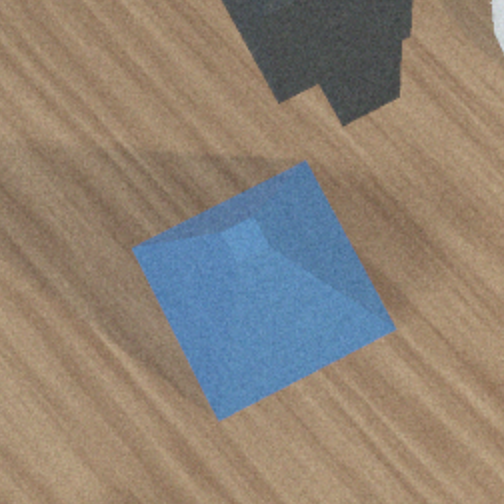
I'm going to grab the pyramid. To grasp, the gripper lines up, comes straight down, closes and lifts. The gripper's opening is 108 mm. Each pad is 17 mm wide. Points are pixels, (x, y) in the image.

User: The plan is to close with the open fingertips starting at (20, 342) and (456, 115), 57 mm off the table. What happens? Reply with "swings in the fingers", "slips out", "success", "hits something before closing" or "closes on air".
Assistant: closes on air
